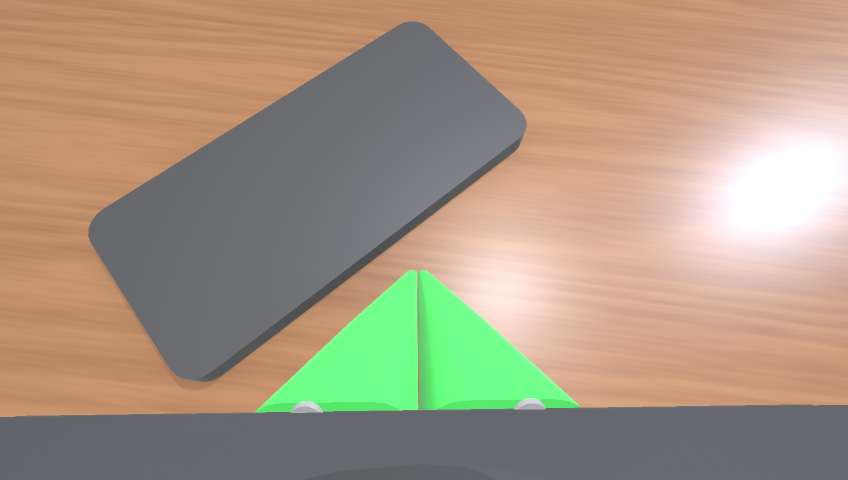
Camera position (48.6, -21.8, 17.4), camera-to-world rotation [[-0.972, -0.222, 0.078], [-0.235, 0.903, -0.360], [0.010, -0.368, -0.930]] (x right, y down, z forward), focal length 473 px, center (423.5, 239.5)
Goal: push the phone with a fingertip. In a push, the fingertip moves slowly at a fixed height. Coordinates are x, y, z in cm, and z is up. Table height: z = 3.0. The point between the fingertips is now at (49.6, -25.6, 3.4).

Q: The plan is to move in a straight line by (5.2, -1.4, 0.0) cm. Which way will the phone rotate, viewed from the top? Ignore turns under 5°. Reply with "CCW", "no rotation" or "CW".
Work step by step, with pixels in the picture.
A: The push goes from (417, 291) to (272, 213).
In the picture, it goes mostly left.
The center of mass is at (321, 178).
The push's line passes below the center of mass.
Pushing left, below the center of mass, turns it clockwise.
Answer: CW
